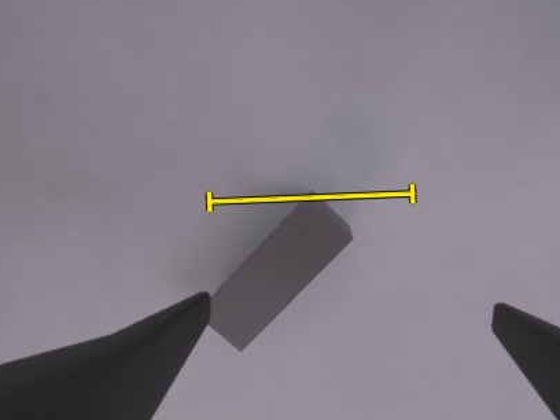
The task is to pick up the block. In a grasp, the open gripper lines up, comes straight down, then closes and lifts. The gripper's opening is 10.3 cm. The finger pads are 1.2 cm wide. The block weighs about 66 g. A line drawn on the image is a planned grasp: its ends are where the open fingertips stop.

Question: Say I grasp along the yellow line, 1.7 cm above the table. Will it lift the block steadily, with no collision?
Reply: No.
